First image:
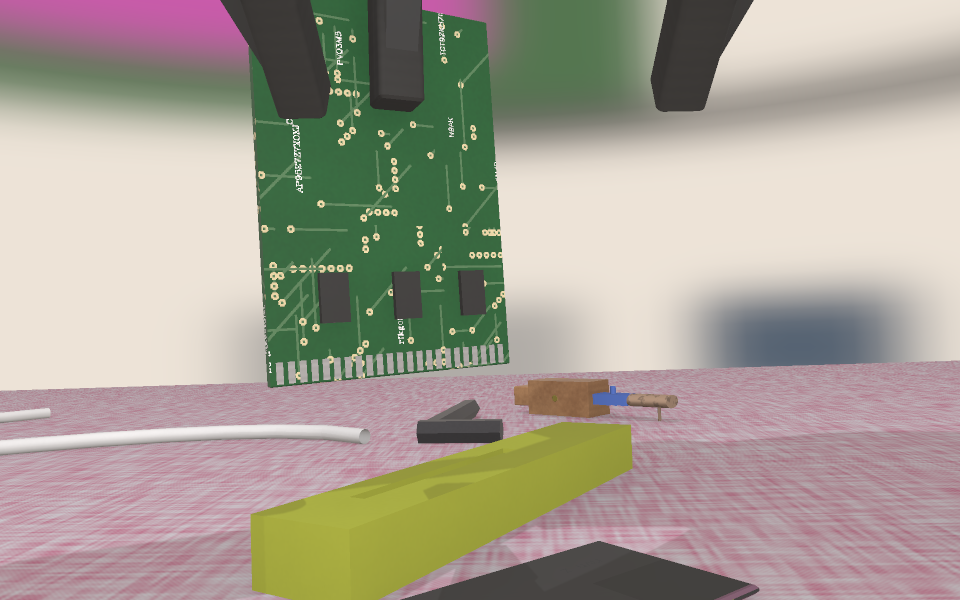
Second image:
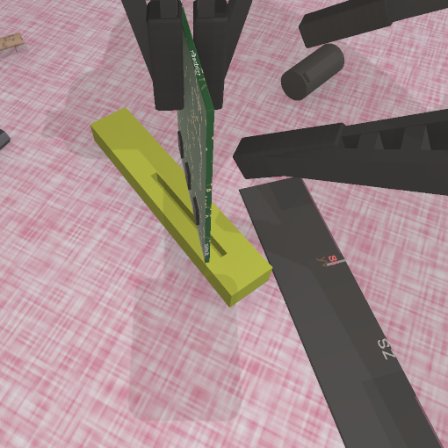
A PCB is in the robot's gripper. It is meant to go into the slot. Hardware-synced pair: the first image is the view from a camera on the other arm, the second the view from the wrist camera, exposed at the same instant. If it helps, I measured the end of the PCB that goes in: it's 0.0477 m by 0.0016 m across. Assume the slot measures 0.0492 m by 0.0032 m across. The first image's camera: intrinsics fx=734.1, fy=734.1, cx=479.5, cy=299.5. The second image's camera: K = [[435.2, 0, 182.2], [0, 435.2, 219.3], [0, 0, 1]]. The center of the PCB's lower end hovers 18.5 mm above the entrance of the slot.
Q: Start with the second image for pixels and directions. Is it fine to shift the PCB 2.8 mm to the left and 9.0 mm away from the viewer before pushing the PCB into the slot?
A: No. Twist the PCB 25° anticlockwise, as seen from its tail end. Then make that move, and push it straight in.

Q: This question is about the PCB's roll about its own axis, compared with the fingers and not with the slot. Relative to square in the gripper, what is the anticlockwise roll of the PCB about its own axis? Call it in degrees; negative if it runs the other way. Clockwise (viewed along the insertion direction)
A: +10

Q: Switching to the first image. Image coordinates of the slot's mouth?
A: [444, 469]

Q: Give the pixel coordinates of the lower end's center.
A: [399, 374]

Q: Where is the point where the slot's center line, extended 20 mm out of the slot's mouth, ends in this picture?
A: [440, 363]

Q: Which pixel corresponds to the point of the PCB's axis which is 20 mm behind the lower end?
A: [392, 264]

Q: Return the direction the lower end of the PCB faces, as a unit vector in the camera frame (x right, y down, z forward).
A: [0.07, 1.00, -0.04]

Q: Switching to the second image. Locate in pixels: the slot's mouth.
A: [186, 212]

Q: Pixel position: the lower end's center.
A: [193, 203]

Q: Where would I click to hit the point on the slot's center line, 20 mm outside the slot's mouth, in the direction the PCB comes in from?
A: [185, 181]

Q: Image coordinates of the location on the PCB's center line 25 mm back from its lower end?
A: [192, 159]

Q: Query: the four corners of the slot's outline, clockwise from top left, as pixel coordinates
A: [150, 175], [156, 172], [227, 253], [220, 257]

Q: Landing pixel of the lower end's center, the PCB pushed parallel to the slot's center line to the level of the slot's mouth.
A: [193, 230]

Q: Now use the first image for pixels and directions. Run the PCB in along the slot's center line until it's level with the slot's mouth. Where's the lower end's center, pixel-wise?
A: [403, 477]

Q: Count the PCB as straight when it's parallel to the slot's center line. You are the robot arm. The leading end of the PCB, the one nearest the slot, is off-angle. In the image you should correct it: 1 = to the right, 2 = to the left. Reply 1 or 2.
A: 2

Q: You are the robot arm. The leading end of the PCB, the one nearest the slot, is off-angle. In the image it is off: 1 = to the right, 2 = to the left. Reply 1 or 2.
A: 1
